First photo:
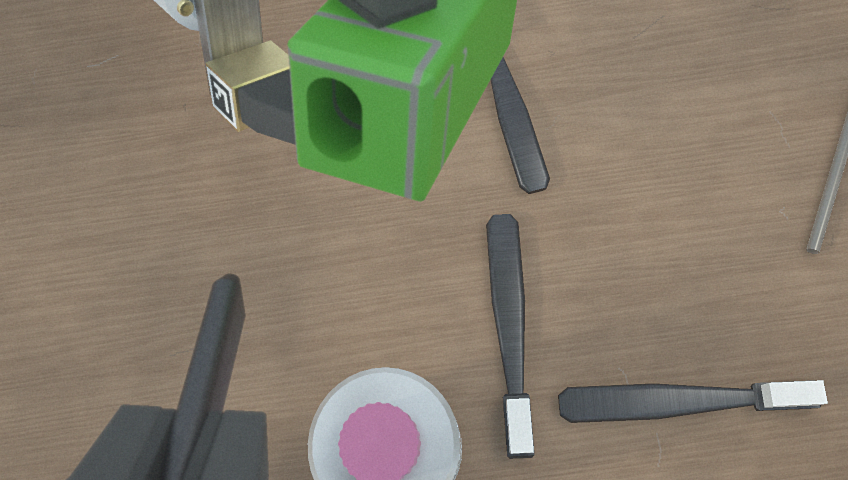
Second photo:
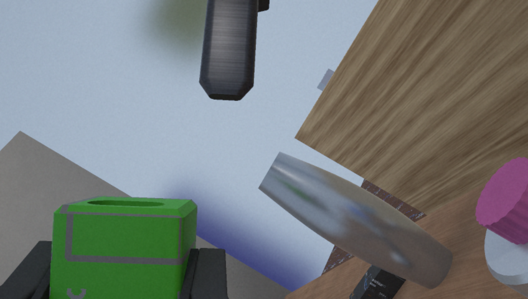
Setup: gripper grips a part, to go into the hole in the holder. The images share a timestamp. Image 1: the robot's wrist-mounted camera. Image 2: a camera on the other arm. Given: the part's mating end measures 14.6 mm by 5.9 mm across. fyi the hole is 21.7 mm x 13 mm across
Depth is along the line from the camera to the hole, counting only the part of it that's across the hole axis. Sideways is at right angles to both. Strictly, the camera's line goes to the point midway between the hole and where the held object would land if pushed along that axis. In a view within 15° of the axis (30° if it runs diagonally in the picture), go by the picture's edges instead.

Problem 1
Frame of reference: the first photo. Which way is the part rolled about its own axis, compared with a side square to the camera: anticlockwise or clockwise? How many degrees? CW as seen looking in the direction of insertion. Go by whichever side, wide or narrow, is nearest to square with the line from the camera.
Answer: 16° anticlockwise
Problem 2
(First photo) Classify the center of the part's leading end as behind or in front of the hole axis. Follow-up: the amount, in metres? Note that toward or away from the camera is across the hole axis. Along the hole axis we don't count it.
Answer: 0.029 m behind
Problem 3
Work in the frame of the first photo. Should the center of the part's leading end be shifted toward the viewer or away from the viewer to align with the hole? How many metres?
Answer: 0.029 m toward
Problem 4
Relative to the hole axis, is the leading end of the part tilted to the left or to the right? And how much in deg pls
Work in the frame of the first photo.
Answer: 17° left
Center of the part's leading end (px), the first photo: (233, 286)
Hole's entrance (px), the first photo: (334, 121)
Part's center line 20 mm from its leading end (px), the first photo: (212, 364)
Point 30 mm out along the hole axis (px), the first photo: (267, 209)
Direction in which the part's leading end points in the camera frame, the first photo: [0.02, -0.72, 0.69]
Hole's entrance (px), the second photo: (126, 203)
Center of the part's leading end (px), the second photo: (225, 97)
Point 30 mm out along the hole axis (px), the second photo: (131, 98)
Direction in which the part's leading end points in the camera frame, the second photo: [-0.04, 0.94, -0.34]
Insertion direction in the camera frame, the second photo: [-0.04, 1.00, -0.02]
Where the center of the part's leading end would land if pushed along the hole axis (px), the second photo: (220, 211)
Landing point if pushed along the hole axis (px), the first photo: (296, 200)
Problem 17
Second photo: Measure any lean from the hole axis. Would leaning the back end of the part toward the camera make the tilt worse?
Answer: No
